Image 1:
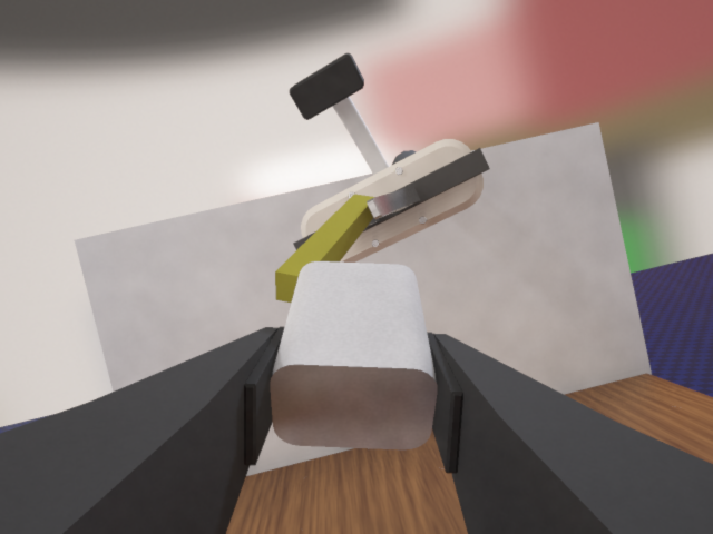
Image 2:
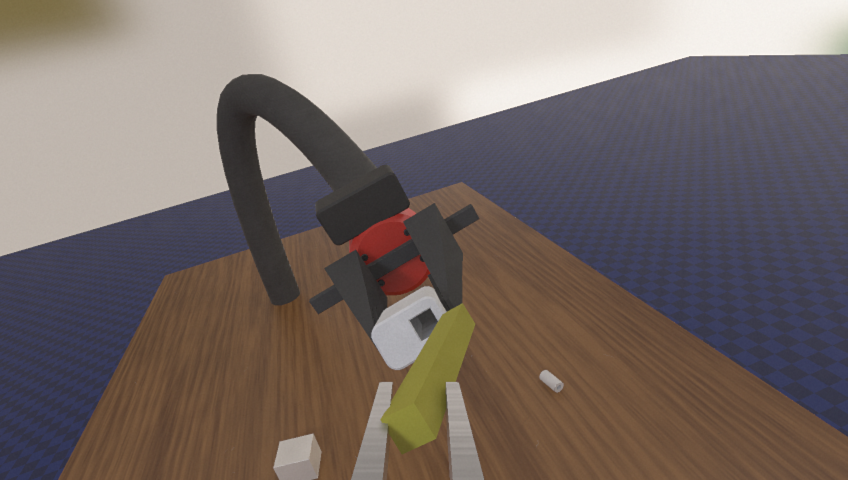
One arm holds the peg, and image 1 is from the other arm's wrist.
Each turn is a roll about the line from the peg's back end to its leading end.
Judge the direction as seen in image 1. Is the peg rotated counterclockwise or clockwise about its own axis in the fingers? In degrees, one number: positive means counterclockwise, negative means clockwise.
-32

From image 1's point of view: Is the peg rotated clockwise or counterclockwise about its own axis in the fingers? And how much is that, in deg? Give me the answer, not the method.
32° clockwise
